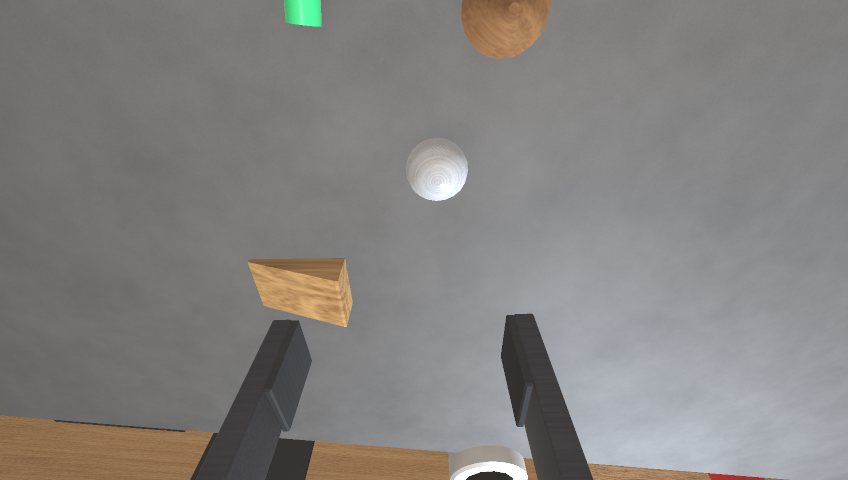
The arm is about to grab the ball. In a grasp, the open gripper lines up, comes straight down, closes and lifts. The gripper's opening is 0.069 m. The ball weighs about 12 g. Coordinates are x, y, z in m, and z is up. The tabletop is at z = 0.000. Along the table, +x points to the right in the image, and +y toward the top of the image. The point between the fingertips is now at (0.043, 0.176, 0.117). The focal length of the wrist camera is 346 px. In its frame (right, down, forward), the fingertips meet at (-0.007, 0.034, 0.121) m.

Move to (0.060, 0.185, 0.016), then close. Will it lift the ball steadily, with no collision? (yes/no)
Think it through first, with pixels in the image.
Open fingertips: (381, 192) and (501, 188)
Their height above the table: 0.016 m
Way in: clear.
The fingers overlap it by 0.018 m from their tips.
Width at the pads: 0.033 m
Once gripped, the pads press on it about 10° from head-on.
Weight: about 12 g
Center of mass: (436, 169), 0.010 m horizontally from the middle of where it's gripped
The pads can hold that.
Answer: yes
